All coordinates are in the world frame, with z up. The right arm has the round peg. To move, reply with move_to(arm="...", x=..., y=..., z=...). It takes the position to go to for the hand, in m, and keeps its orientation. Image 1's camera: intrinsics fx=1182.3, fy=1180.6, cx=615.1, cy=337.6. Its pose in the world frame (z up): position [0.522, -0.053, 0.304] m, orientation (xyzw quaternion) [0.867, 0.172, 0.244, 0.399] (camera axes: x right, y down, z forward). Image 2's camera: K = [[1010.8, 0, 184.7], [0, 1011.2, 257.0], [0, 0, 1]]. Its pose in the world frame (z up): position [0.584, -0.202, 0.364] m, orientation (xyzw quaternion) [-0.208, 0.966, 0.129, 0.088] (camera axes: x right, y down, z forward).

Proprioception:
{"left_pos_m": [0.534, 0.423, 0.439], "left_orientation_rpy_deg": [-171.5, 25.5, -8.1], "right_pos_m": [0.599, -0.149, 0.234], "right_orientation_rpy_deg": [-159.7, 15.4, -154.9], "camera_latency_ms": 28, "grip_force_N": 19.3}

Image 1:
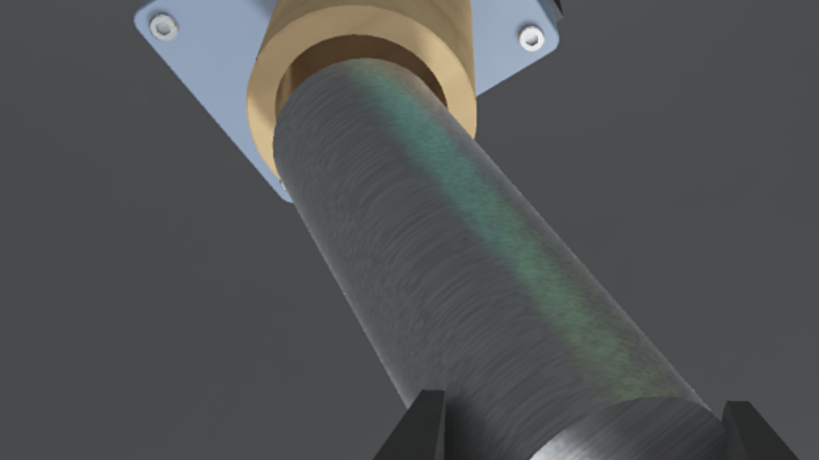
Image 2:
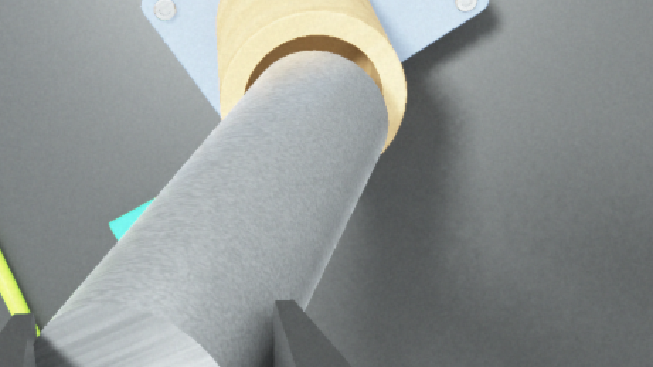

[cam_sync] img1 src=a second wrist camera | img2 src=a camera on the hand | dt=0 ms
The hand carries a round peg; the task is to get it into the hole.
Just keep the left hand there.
move_to(arm="left", x=0.534, y=0.423, z=0.439)
